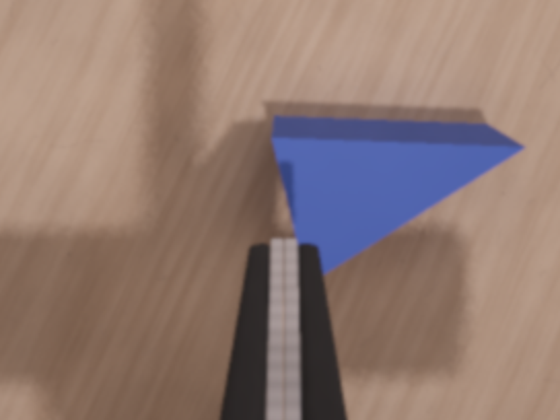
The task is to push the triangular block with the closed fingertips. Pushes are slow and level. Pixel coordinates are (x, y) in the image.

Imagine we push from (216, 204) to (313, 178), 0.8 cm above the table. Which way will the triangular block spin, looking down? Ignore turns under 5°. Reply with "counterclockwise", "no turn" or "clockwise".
no turn

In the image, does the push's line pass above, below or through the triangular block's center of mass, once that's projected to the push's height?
Through it

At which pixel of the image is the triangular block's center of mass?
(361, 172)
